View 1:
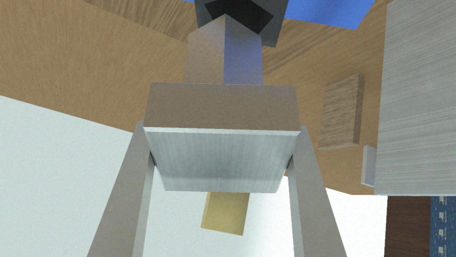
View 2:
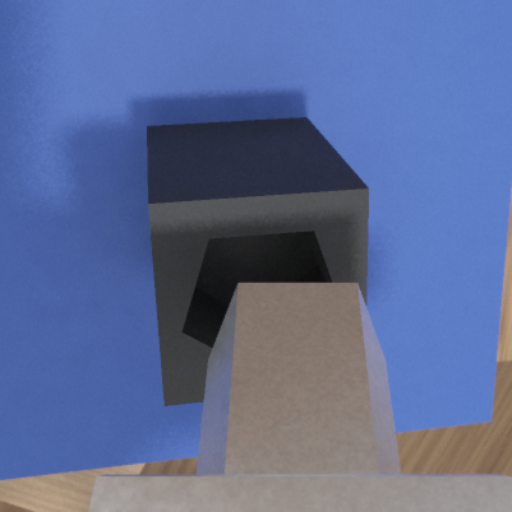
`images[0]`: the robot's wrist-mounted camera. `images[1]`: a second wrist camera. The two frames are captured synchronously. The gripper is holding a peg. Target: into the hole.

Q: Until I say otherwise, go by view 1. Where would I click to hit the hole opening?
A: (238, 16)

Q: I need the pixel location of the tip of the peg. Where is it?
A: (224, 44)

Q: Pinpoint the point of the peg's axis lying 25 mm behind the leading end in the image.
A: (223, 86)

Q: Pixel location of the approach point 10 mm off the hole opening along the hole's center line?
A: (234, 35)

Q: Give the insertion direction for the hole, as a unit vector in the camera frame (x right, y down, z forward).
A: [0.19, -0.94, 0.27]

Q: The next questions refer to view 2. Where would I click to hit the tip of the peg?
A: (297, 339)

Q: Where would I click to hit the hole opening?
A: (264, 300)

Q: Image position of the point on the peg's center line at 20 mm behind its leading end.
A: (298, 431)

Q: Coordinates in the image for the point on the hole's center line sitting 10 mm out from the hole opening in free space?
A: (271, 324)

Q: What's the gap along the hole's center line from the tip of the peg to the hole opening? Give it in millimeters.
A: 15.8 mm

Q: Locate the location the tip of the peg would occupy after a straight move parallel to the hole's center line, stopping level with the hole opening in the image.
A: (282, 300)

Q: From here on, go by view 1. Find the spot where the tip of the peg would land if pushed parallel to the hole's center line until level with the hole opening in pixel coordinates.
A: (230, 15)

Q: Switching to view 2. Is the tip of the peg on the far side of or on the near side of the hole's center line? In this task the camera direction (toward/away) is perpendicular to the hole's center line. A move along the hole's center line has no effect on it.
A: Far side

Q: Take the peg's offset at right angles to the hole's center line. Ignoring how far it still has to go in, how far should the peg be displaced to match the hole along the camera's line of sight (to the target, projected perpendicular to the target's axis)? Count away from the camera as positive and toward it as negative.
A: -1.5 mm

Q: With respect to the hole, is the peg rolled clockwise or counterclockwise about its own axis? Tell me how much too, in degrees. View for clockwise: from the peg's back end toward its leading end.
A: 1° counterclockwise

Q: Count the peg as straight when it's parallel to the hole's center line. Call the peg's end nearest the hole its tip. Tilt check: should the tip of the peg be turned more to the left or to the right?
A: left

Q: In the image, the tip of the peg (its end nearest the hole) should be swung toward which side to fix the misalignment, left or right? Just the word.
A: left

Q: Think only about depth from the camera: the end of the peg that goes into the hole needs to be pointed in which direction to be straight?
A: Away from the camera

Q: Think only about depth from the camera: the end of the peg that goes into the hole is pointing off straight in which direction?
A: Toward the camera
